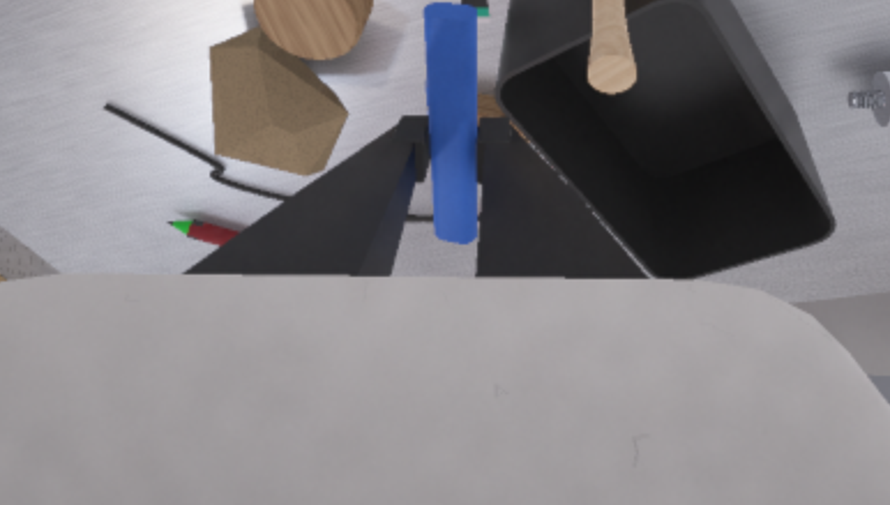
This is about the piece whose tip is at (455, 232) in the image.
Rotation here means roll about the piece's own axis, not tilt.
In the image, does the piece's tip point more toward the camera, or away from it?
Away
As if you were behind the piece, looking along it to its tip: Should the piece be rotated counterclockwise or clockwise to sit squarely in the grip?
Counterclockwise
